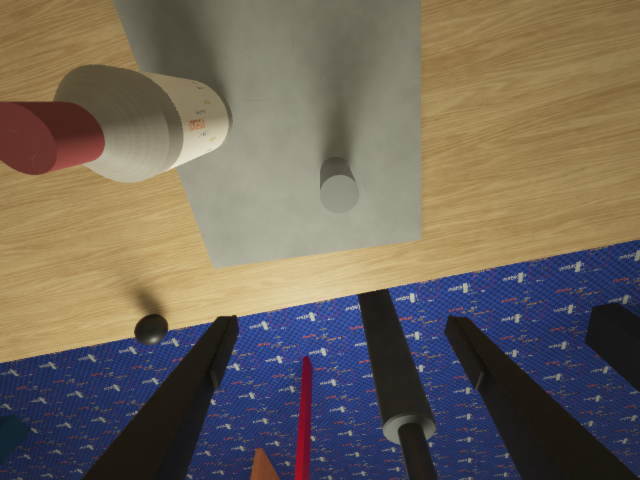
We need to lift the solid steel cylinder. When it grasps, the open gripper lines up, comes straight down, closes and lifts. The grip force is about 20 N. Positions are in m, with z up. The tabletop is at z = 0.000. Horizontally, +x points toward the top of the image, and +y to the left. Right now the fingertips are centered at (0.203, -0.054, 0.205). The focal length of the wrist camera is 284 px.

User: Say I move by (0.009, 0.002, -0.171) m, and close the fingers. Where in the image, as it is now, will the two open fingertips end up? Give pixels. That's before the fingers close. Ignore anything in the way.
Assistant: (280, 197) and (378, 197)

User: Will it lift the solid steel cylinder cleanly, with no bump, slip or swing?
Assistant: No
